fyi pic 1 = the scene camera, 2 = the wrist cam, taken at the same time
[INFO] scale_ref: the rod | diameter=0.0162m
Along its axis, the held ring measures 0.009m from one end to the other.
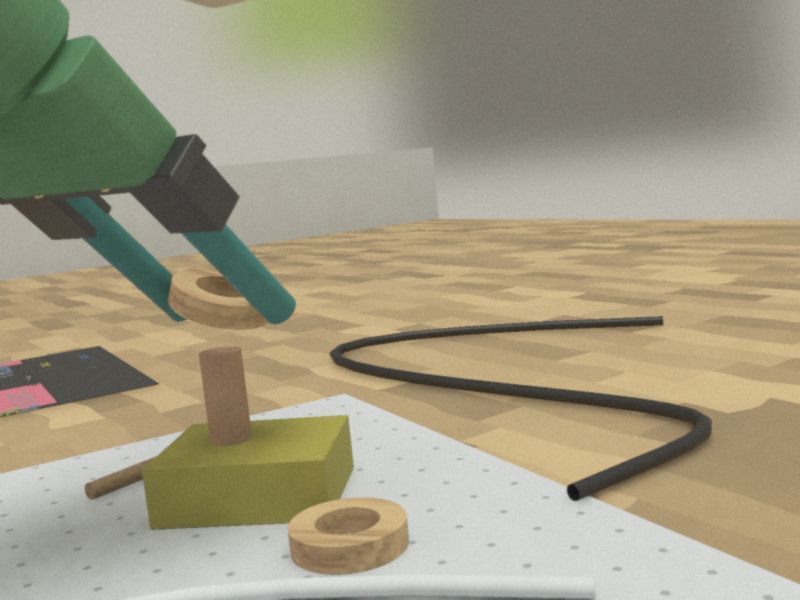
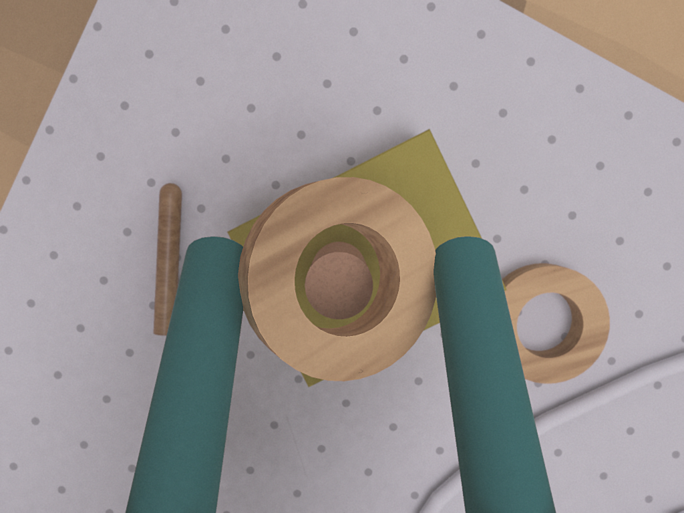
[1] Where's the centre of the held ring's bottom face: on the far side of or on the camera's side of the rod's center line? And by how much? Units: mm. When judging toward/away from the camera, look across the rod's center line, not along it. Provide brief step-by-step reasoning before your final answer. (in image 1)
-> Leading end at x=220, y=309, rod at x=220, y=351
Gap along the axis ≈ 15.6 mm
Pushed straight on, it lands at x=225, y=348
Its miss has a component of 2.0 px away from the camera
Scale that way ≈ 0.48 px/mm
Offset = 2.0 / 0.48 = 4.2 mm
Answer: 4.2 mm to the far side
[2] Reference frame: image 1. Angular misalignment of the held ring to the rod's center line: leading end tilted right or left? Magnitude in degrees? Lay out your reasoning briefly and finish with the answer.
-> Leading end at x=220, y=309
10 mm back along its center line: x=224, y=285
If it were straight, that would be at x=217, y=283
The difference has a component of 7.4 px right
At about 2.65 px/mm, that's 7.4 / 2.65 = 2.8 mm
Its tail end leans asin(2.8 / 10) = 16° that way, so its leading end points left
Answer: 16° left
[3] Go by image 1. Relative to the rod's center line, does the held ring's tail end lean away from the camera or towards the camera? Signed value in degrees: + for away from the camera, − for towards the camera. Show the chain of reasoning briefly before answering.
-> If it were straight, the held ring would be seen about 82° from end-on
It's seen about 69° from end-on
Its tail end leans 82 - 69 = 13° towards the camera, so its leading end points away from the camera
Answer: -13
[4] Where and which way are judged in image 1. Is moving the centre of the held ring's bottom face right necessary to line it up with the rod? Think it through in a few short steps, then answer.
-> Leading end at x=220, y=309, rod at x=220, y=351
Gap along the axis ≈ 15.6 mm
Pushed straight on, it lands at x=225, y=348
Its miss has a component of 5.7 px right
Scale that way ≈ 2.63 px/mm
Offset = 5.7 / 2.63 = 2.2 mm
Answer: no
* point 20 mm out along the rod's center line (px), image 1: x=213, y=300
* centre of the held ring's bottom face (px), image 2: x=332, y=276
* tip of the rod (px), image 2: x=339, y=285
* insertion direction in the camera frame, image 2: [0.00, -0.10, 0.99]
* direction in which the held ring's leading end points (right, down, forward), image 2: [-0.36, -0.05, 0.93]
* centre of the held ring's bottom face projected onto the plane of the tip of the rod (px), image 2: x=333, y=267
